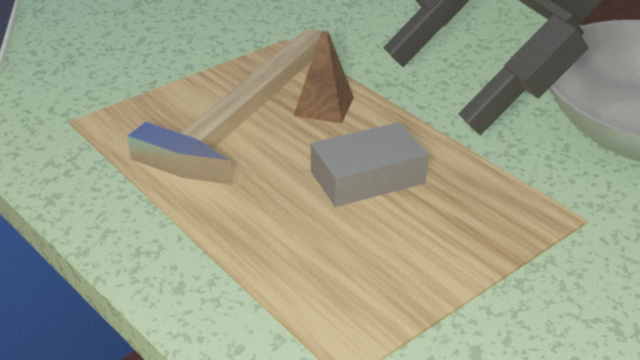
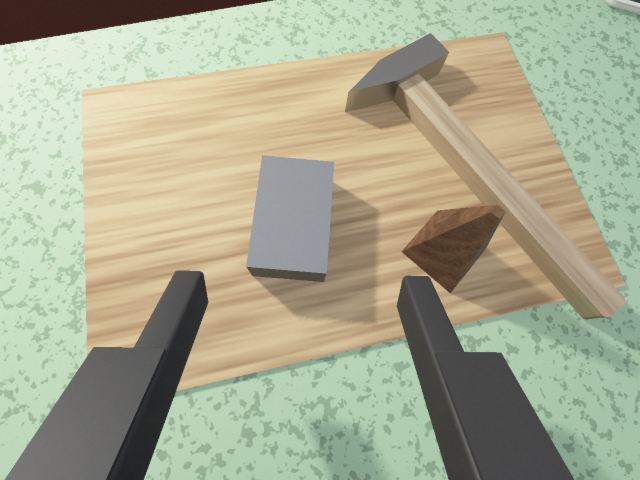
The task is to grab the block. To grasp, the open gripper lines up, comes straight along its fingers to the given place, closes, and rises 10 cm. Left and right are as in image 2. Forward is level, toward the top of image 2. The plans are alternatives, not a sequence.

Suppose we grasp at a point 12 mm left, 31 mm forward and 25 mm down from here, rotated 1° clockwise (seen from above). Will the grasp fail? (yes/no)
no

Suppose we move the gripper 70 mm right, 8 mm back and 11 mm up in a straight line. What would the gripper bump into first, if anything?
Nothing

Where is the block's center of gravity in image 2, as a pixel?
[293, 219]

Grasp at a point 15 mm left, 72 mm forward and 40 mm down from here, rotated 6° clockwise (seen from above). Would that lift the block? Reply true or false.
true

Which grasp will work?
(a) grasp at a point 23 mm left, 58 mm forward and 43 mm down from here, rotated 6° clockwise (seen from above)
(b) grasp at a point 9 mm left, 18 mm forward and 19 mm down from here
(a)

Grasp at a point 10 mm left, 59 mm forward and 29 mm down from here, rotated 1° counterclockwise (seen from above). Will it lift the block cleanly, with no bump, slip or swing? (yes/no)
yes
